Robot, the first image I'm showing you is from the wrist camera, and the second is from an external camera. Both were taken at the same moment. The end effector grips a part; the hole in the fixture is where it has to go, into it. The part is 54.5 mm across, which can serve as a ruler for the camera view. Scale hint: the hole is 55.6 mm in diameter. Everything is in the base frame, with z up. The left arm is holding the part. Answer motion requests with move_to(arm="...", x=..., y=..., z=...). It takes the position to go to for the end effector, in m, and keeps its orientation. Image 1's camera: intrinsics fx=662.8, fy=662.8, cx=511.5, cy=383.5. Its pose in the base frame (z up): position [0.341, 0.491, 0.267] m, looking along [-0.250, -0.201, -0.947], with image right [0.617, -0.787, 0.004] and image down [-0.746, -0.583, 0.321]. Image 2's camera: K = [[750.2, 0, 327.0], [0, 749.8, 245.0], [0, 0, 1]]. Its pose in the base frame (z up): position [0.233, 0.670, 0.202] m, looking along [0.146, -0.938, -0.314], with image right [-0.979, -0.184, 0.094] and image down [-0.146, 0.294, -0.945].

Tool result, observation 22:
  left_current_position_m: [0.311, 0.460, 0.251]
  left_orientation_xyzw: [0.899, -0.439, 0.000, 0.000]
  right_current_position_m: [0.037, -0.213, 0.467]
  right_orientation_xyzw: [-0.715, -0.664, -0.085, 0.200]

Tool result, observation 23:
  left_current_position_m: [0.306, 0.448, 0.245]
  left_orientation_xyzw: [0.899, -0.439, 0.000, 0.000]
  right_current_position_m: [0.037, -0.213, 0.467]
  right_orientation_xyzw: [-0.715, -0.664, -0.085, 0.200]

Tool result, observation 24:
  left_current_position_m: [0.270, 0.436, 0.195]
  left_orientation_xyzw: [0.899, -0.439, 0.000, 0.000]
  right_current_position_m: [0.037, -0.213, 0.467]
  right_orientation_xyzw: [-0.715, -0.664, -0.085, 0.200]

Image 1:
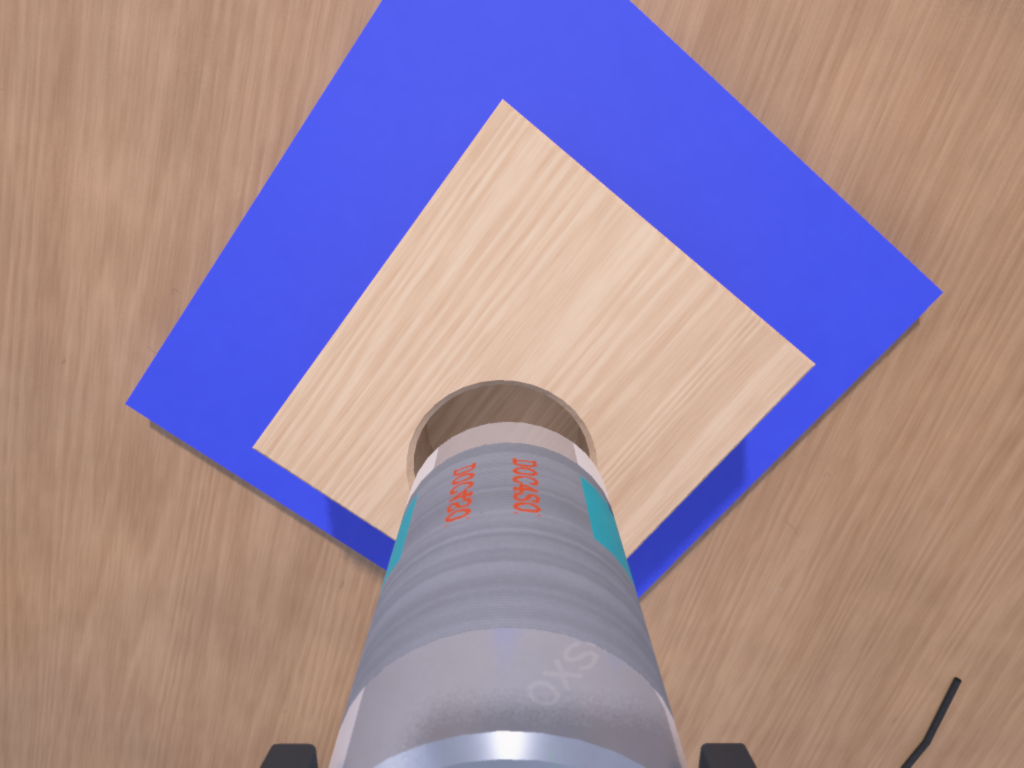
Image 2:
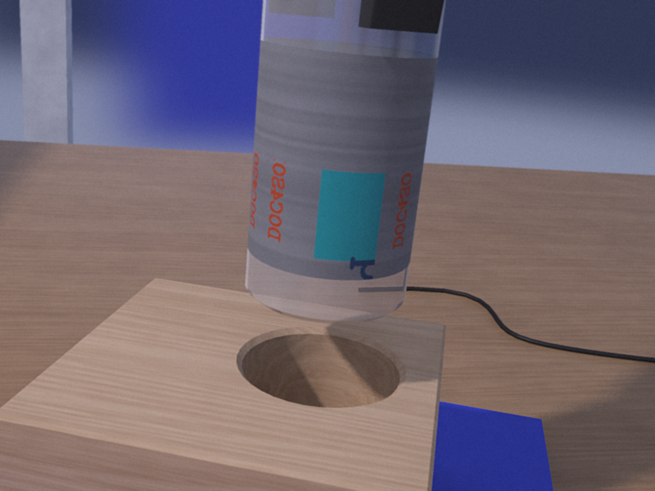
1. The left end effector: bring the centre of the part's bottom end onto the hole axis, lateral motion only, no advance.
move_to(arm="left", x=0.268, y=0.437, z=0.195)
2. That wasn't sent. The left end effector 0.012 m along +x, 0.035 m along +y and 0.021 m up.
move_to(arm="left", x=0.282, y=0.471, z=0.216)
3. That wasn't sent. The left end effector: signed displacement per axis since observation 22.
[-0.041, -0.024, -0.056]
